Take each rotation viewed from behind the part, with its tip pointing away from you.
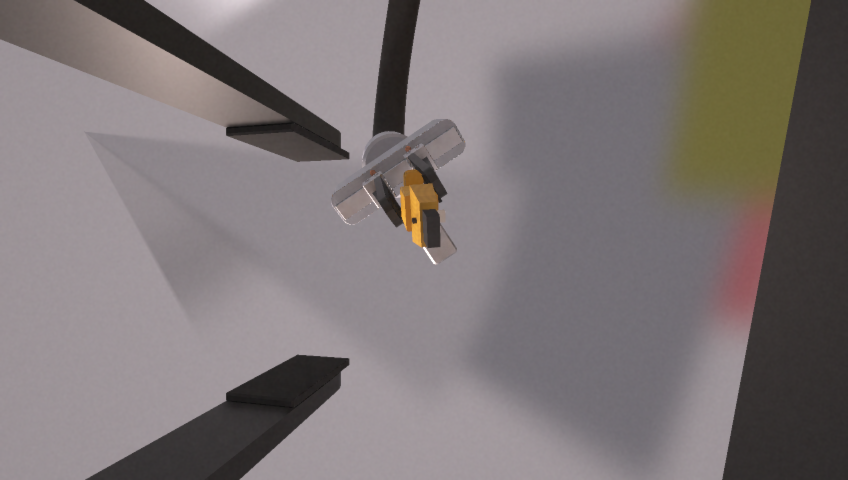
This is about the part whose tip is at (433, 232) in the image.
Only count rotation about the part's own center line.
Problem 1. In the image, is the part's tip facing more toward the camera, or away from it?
Toward

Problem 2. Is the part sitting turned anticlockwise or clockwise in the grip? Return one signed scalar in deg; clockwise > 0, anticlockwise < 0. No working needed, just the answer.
-30
